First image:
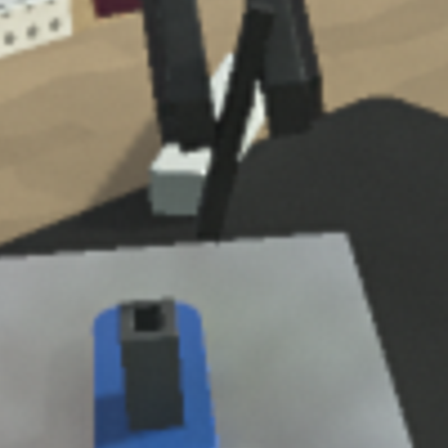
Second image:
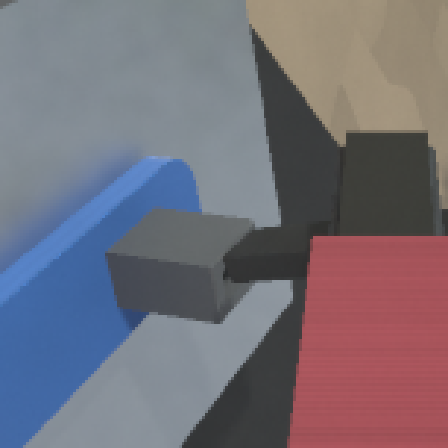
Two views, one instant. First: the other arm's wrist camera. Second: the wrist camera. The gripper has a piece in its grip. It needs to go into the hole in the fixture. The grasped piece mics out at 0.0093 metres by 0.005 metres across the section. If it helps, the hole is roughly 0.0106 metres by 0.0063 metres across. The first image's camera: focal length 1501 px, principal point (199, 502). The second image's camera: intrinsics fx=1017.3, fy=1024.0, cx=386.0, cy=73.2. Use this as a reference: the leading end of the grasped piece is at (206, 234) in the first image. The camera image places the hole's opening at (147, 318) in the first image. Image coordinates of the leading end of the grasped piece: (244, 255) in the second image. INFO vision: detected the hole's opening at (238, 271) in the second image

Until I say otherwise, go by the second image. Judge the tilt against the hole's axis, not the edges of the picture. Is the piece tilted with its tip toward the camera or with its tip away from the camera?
It's tilted 15° with its tip away from the camera.
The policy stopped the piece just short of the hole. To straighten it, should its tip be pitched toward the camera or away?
Its tip should be pitched toward the camera.
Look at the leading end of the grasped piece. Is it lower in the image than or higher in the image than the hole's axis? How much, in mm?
Higher, 2.8 mm
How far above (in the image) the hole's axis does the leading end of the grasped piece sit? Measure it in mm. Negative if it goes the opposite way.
2.8
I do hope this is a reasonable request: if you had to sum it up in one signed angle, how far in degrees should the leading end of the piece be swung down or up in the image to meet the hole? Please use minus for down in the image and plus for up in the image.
+9°
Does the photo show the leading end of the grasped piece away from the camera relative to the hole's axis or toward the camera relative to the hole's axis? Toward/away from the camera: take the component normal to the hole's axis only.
Toward
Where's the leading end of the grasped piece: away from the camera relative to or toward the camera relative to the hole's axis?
Toward
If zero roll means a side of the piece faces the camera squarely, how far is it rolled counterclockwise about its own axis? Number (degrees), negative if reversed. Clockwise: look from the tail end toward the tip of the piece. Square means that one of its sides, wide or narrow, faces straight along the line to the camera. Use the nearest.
29
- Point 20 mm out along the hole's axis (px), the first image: (140, 231)
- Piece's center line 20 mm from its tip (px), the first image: (228, 142)
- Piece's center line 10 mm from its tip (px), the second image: (290, 251)
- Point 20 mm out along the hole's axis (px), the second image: (337, 284)
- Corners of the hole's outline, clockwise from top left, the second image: (249, 241), (254, 269), (227, 301), (221, 272)
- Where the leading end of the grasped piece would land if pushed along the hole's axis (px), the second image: (185, 247)
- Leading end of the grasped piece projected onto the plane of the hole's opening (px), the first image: (209, 281)
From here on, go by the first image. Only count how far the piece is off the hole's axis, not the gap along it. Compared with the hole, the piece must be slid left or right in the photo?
Left
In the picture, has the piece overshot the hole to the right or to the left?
It has overshot to the right.
